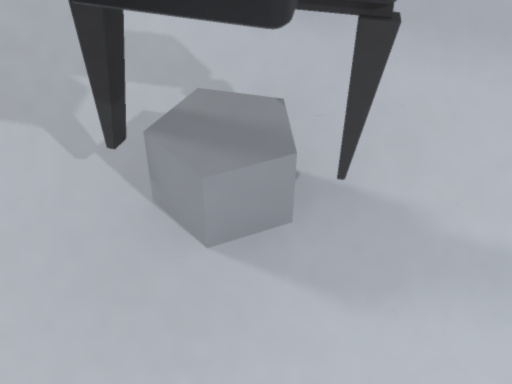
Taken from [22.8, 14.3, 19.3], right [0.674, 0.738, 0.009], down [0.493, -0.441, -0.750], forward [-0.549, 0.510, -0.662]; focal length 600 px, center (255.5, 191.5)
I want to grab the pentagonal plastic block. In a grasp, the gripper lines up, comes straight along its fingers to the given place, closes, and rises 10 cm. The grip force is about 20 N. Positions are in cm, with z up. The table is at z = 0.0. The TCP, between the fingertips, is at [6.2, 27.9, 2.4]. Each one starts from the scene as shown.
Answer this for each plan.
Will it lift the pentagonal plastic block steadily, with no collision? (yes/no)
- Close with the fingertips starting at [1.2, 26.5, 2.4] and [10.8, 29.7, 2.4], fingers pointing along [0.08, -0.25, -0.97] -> yes
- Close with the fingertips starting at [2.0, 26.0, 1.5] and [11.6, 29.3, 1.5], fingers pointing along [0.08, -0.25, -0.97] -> yes
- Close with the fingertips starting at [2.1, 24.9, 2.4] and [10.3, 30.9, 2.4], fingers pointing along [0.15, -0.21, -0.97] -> yes
